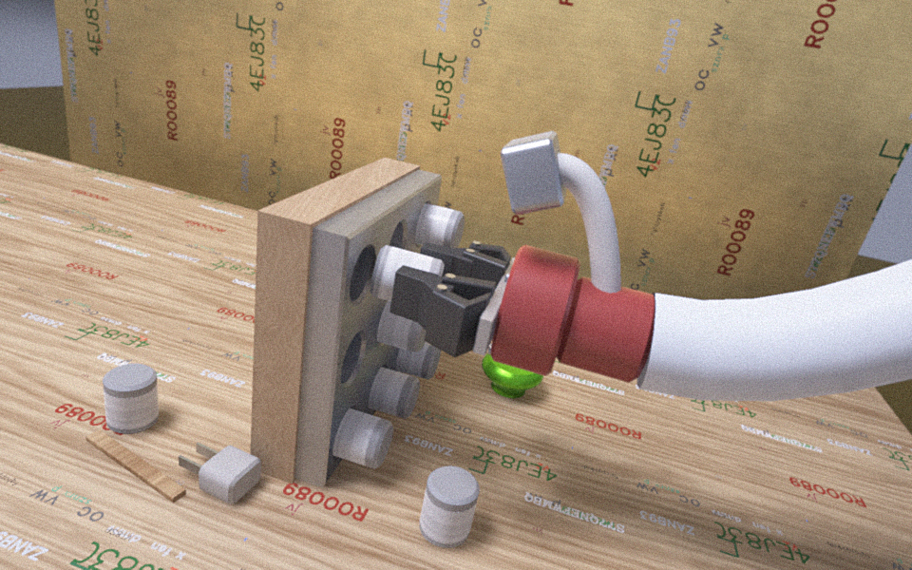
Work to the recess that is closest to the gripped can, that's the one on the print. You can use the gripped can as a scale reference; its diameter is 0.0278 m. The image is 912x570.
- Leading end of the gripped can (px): (376, 269)
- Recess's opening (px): (363, 275)
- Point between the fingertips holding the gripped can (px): (409, 275)
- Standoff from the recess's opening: 3.7 mm
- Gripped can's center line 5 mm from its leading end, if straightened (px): (384, 272)
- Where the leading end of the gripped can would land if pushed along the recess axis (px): (369, 268)
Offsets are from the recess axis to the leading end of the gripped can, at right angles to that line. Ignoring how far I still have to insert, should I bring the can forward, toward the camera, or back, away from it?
I should bring it forward.
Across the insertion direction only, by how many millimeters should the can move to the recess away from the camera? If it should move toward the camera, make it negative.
-6.5 mm
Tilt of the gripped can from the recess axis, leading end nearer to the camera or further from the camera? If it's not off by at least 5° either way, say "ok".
Nearer
